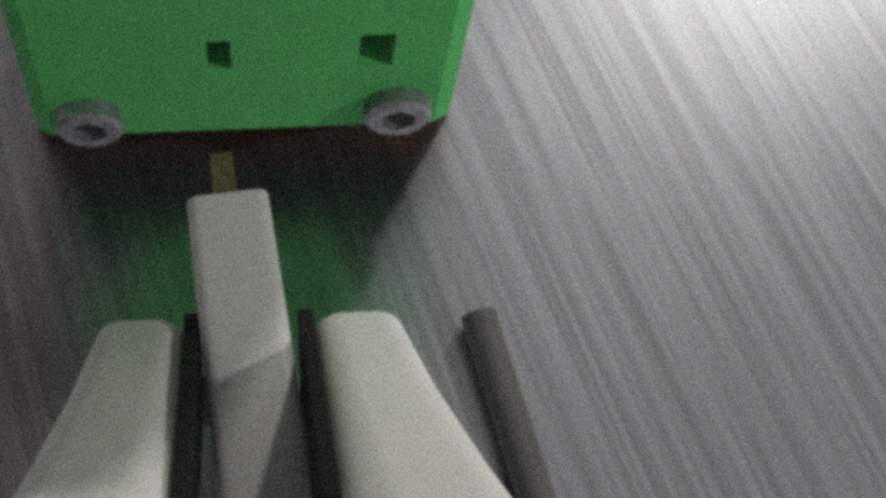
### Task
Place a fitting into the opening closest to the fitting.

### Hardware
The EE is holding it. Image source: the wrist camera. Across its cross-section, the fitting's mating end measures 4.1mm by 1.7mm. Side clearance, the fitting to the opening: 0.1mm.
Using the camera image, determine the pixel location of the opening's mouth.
x=218, y=56
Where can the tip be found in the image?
x=221, y=165
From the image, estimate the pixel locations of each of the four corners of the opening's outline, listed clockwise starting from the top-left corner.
x=205, y=42, x=229, y=41, x=231, y=69, x=207, y=70
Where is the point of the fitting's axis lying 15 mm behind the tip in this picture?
x=244, y=340
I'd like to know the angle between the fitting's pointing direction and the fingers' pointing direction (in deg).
44°
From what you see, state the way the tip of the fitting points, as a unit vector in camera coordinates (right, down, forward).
[-0.12, -0.83, 0.54]
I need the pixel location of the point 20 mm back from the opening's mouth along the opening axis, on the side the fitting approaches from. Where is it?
x=225, y=277
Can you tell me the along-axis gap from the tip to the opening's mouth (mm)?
11.1 mm
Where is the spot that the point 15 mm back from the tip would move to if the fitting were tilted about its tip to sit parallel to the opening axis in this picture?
x=226, y=346
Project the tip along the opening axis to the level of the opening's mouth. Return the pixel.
x=218, y=46
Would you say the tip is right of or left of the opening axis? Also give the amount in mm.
0.0 mm
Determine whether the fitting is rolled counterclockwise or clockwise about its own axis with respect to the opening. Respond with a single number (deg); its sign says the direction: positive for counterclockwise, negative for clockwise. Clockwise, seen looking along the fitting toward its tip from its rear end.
0
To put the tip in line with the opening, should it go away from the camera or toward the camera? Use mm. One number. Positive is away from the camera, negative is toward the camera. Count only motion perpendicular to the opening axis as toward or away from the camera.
1.5
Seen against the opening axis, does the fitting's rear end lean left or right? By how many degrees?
right, 5°
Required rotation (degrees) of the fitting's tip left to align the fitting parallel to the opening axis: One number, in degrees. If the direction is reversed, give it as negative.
-5
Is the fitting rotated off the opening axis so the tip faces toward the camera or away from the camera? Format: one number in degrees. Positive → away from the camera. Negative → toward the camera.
3
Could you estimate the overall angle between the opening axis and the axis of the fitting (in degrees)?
6°
